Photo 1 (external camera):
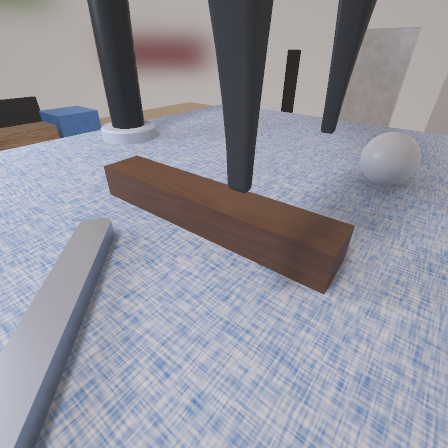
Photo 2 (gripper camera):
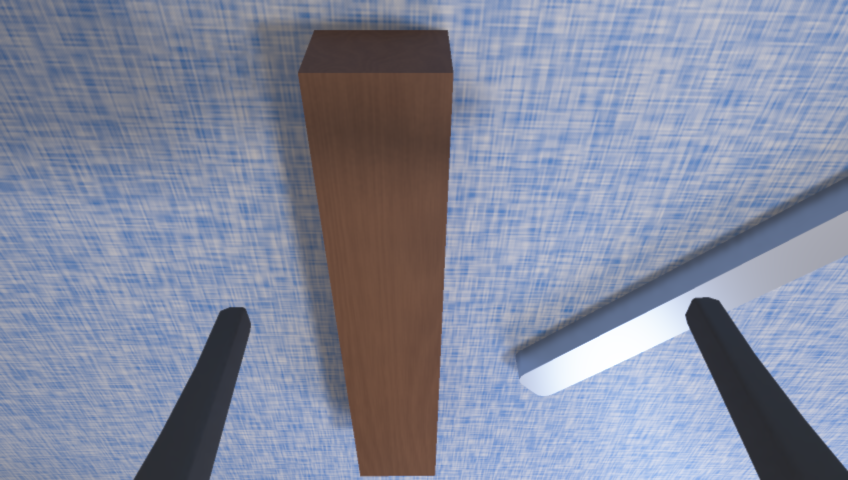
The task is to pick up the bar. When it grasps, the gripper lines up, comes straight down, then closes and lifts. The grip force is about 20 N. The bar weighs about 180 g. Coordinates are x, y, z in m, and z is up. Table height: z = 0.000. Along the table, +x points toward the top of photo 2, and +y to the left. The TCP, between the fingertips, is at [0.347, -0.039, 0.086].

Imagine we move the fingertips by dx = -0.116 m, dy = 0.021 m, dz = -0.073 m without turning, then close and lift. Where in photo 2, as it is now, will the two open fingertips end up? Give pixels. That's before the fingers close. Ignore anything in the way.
[292, 360] and [505, 355]

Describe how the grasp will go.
It's held firmly, and lifts cleanly.

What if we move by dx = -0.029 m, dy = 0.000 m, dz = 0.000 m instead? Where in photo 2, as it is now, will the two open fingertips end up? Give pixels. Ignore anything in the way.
[272, 388] and [652, 380]
